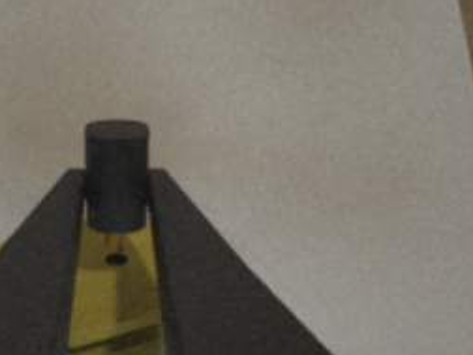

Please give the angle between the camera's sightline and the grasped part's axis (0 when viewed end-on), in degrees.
58.7 degrees

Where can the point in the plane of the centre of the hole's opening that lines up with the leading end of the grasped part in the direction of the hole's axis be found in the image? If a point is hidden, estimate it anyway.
(116, 273)

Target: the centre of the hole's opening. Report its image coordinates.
(116, 259)

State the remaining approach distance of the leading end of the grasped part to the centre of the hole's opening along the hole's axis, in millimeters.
9.9 mm

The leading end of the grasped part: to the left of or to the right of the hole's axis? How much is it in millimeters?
Right, 0.1 mm

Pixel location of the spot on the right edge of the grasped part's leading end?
(128, 247)

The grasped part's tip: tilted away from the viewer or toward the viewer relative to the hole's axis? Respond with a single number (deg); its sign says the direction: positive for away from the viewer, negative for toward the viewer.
0.0

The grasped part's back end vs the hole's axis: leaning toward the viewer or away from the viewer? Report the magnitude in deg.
0.0 degrees

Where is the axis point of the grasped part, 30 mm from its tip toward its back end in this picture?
(116, 156)

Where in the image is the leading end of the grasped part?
(116, 247)

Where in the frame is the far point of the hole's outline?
(116, 253)

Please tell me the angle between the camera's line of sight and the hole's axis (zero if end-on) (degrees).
57.1 degrees

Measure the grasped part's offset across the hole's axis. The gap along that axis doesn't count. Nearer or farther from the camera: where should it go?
farther

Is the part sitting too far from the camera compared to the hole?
No
